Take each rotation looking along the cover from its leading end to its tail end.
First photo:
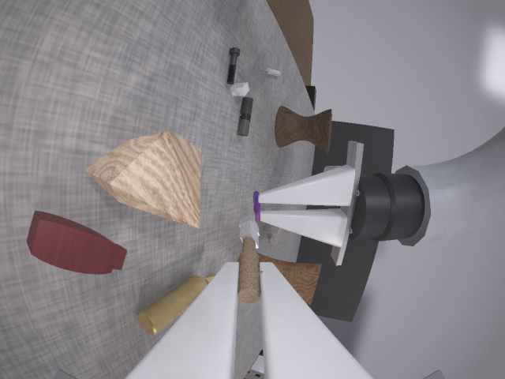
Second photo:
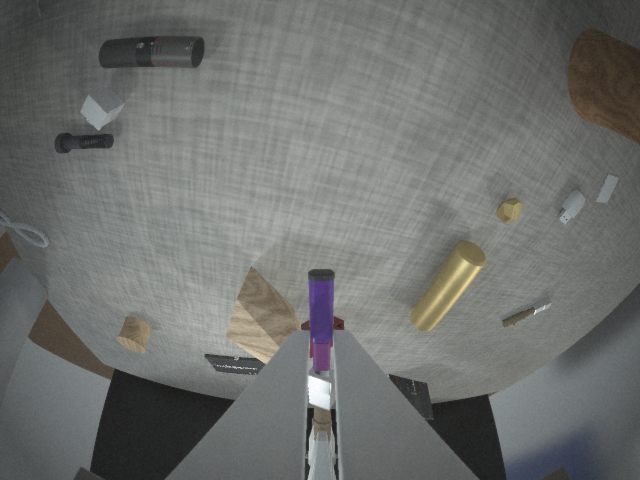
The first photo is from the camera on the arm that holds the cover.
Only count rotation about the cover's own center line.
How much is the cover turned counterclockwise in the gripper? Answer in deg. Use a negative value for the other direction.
-26.6
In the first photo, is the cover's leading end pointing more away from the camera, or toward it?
Away
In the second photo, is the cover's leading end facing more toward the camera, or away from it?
Toward
